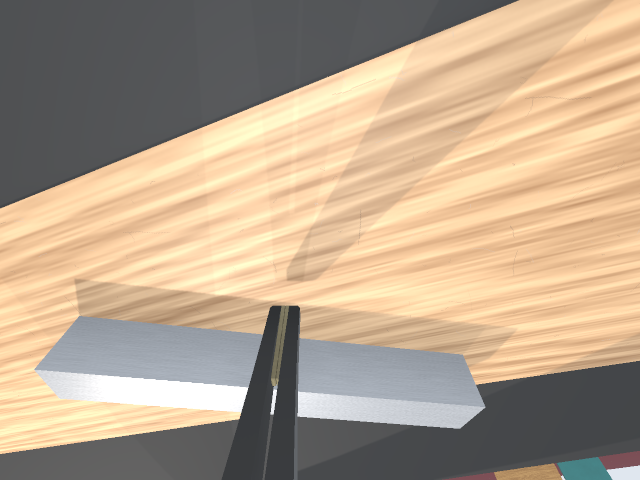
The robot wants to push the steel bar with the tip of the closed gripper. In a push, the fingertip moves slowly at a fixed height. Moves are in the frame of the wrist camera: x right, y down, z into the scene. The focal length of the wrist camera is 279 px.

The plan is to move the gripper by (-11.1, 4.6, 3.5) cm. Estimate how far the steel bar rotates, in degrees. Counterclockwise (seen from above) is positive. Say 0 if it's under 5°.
15
